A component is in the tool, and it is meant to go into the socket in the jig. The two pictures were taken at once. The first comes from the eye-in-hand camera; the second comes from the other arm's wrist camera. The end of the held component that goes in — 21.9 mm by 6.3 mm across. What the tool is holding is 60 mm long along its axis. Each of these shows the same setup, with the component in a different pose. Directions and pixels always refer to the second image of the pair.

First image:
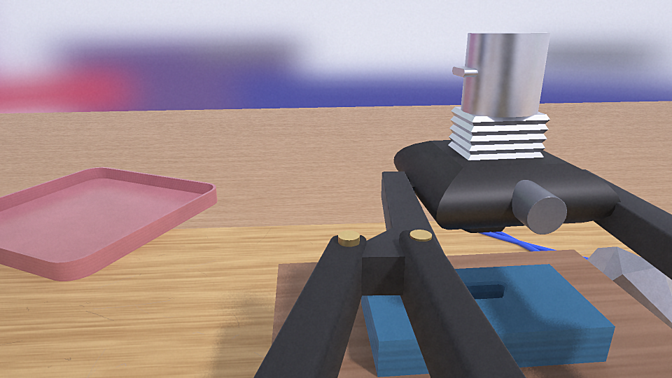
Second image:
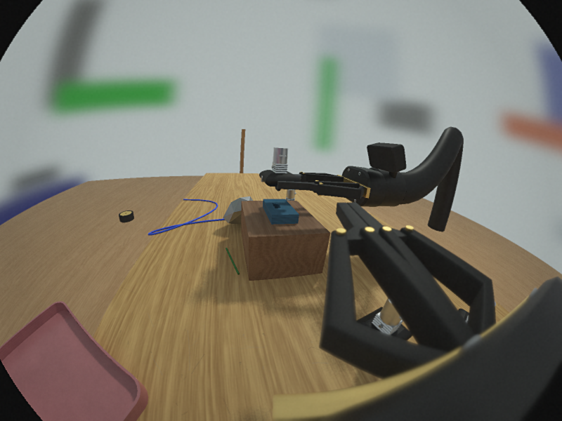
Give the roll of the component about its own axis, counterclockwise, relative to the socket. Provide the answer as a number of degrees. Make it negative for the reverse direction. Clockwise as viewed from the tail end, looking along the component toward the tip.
+1
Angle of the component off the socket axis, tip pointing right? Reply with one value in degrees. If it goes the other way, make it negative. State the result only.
0

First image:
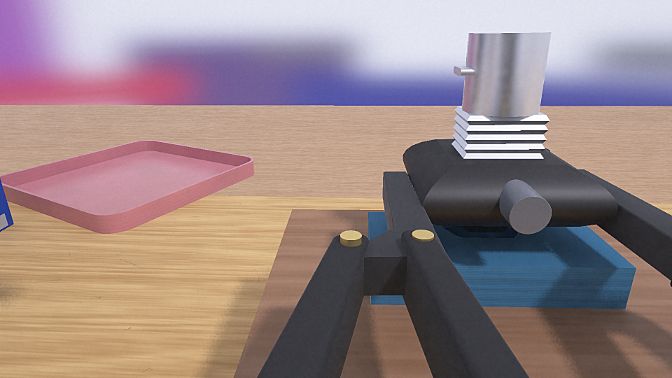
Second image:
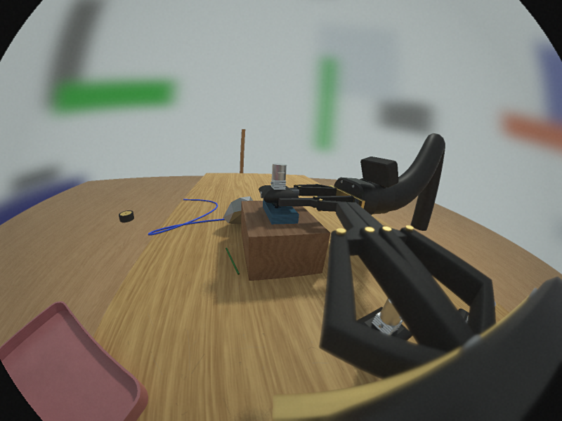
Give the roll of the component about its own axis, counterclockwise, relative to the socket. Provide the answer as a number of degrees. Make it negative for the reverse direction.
0
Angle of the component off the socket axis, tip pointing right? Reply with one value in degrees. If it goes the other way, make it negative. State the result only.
0

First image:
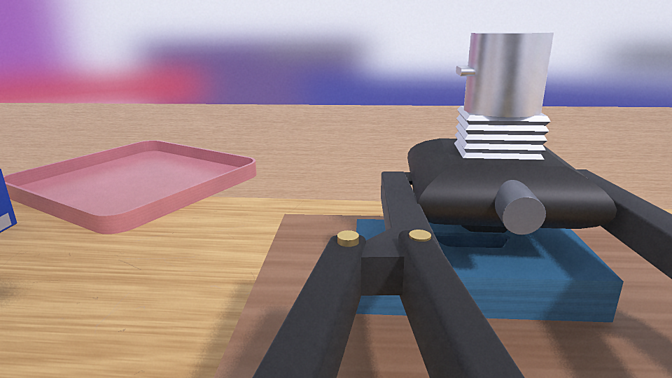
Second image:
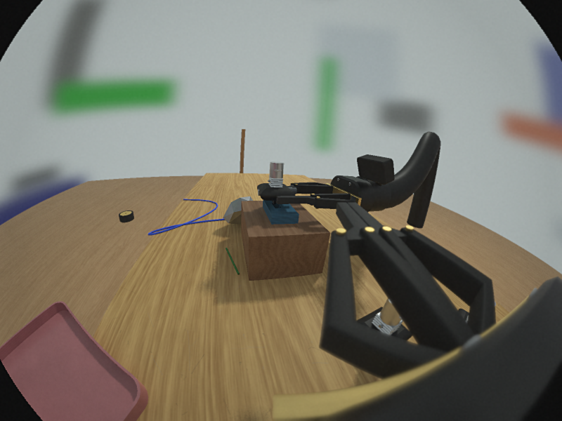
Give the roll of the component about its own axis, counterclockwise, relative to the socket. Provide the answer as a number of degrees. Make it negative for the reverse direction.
-2
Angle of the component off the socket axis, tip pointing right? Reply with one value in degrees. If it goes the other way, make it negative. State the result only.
0

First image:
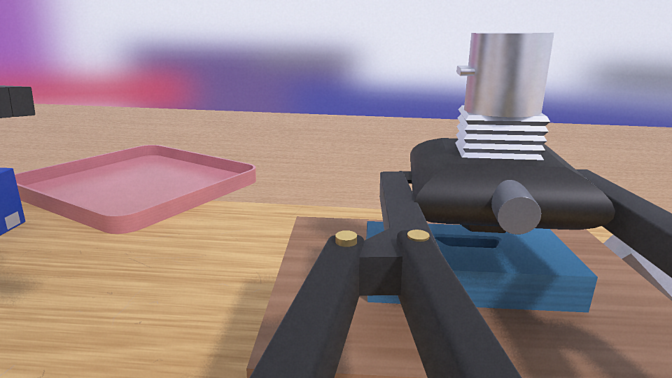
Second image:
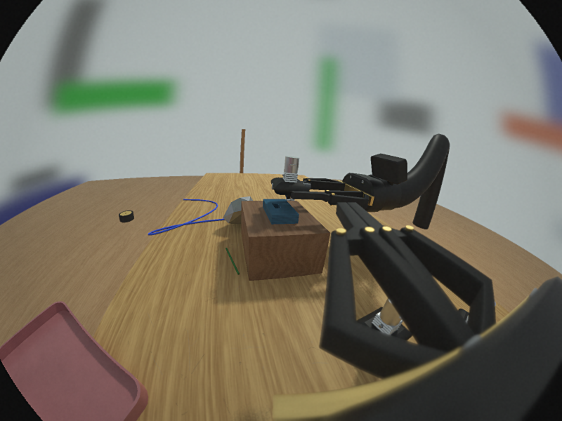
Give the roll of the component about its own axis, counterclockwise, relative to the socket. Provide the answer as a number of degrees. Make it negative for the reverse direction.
-5
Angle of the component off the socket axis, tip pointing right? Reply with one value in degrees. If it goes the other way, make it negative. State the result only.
-2

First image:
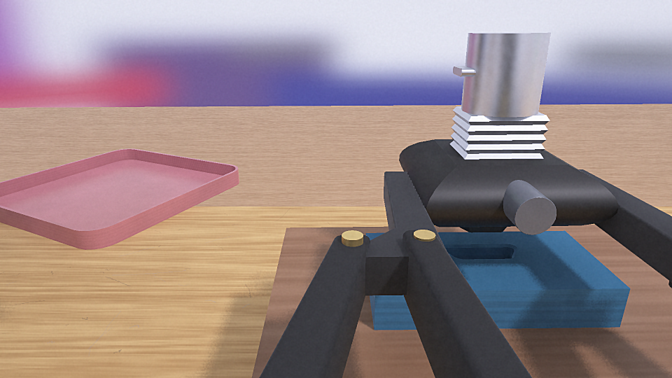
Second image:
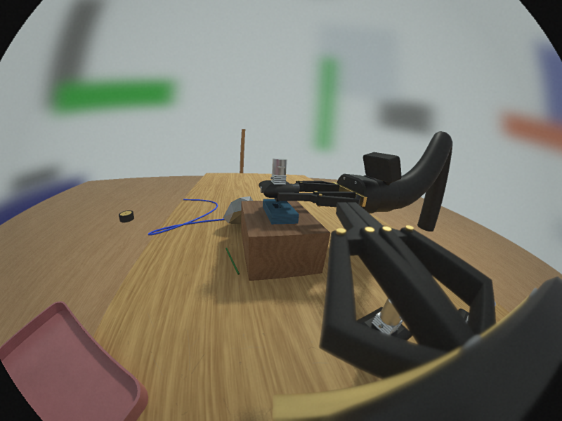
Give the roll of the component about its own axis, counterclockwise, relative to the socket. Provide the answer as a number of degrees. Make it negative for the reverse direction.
0
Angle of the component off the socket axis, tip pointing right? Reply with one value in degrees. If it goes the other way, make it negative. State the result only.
0
